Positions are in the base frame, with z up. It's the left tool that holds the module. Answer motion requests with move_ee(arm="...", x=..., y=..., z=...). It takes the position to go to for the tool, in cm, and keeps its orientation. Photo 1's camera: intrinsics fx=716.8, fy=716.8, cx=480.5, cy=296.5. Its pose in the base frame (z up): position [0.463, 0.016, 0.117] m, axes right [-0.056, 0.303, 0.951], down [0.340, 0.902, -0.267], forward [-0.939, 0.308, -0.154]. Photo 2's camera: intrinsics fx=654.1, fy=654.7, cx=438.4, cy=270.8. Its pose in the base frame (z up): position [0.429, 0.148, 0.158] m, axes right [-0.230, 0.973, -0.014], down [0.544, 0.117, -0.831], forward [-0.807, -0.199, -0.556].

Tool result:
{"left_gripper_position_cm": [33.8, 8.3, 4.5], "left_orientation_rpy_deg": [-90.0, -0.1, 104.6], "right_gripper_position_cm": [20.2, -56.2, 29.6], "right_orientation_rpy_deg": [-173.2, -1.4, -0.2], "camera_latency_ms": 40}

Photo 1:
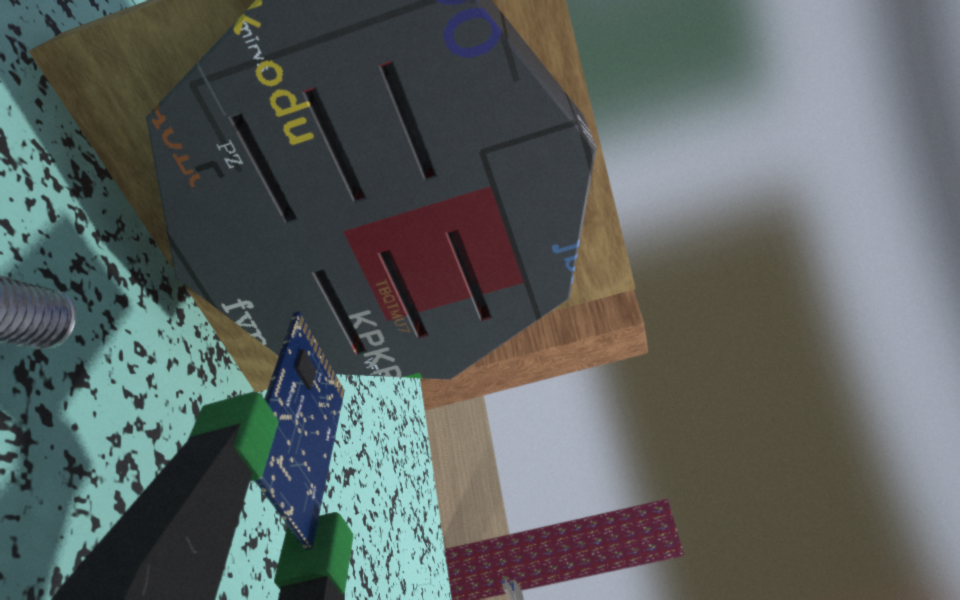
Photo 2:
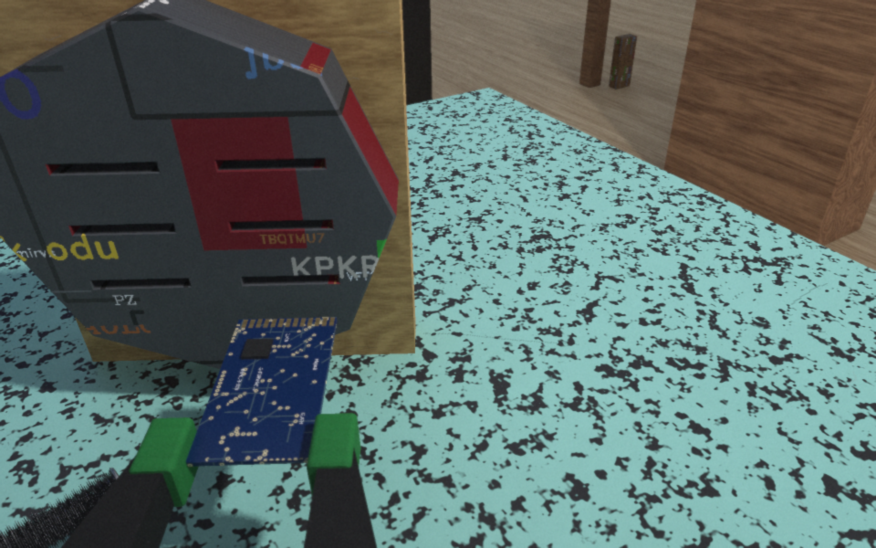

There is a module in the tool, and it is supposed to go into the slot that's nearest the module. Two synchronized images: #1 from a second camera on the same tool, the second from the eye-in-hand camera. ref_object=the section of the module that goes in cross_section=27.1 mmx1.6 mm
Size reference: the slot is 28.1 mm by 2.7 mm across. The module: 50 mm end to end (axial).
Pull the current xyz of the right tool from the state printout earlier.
[20.2, -56.2, 29.6]

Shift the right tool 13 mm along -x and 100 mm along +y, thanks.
move_ee(arm="right", x=18.9, y=-46.2, z=29.6)
